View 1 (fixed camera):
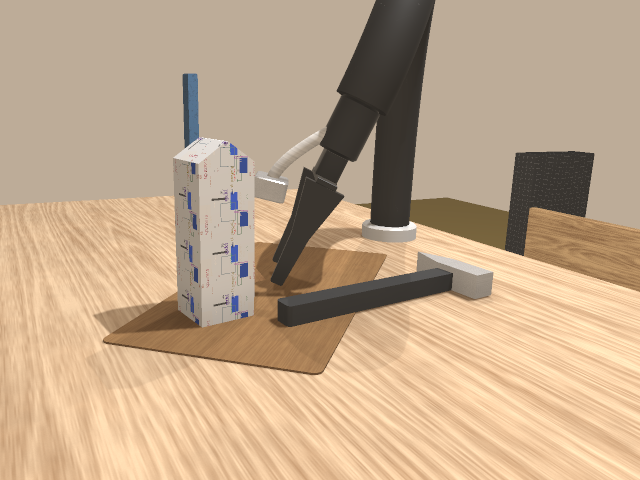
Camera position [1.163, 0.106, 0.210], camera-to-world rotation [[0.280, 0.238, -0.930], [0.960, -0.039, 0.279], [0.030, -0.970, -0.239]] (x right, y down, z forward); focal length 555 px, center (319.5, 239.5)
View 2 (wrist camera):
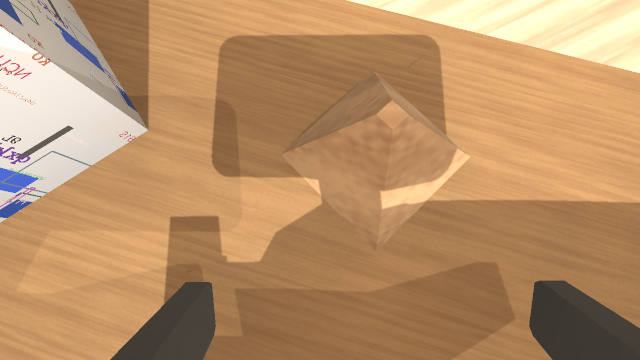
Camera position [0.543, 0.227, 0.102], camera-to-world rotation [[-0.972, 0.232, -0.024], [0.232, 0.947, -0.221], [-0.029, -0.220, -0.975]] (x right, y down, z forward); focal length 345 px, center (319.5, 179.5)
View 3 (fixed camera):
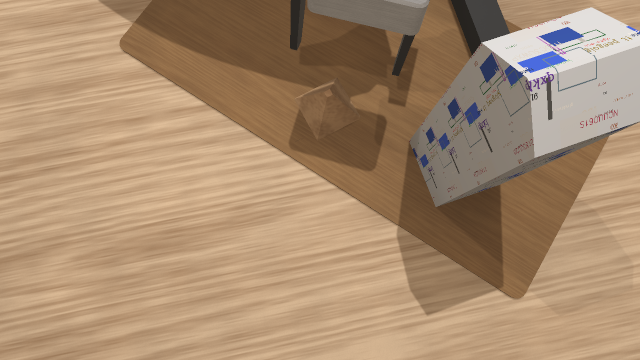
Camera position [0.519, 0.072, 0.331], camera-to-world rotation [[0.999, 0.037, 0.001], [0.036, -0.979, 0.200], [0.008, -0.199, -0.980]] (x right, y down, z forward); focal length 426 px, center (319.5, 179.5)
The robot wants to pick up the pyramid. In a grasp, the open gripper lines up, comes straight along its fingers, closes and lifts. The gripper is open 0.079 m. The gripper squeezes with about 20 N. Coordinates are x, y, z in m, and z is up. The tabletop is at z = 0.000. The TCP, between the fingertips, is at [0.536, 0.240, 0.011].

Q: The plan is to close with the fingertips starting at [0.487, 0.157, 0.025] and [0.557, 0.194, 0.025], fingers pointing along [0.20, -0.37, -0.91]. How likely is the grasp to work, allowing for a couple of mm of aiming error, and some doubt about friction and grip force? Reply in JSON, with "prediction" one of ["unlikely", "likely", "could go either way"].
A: {"prediction": "unlikely"}

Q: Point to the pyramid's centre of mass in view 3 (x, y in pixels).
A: [327, 104]
